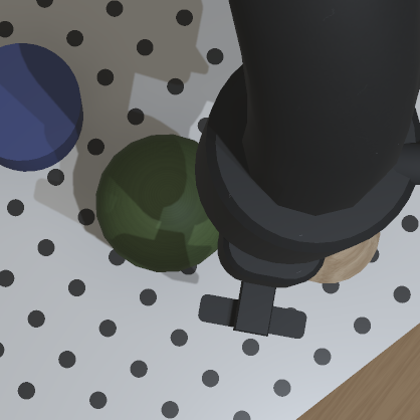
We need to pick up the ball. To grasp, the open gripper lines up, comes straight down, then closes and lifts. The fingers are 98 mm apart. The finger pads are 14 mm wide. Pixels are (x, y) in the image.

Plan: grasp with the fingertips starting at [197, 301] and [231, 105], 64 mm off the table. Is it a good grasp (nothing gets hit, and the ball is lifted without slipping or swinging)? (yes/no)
no
